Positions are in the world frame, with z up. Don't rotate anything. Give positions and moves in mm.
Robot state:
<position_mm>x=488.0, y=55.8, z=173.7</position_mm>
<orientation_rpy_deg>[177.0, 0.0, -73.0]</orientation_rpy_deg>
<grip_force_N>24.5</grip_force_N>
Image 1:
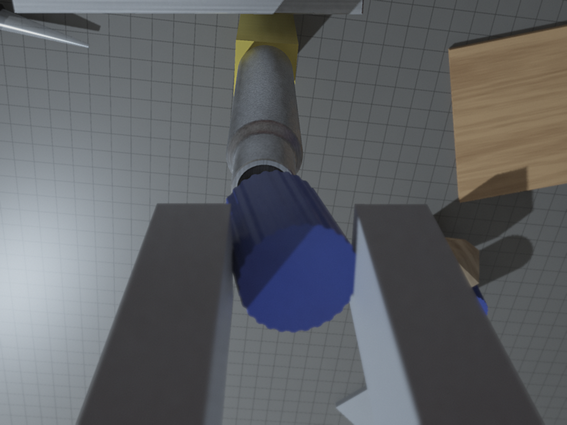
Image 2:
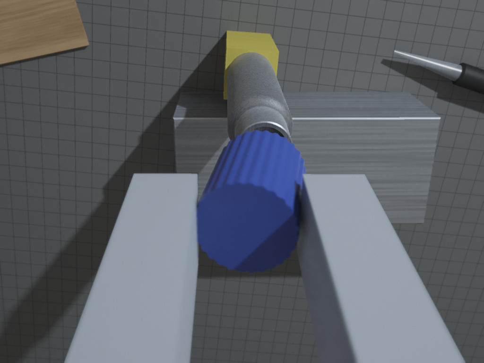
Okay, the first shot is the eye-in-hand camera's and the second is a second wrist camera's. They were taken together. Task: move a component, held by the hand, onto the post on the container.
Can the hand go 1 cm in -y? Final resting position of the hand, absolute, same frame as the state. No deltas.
x=488.0, y=45.8, z=173.7
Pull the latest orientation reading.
[177.0, 0.0, -73.0]
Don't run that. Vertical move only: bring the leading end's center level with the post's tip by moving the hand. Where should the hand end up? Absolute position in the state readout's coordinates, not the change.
x=488.0, y=55.8, z=159.3
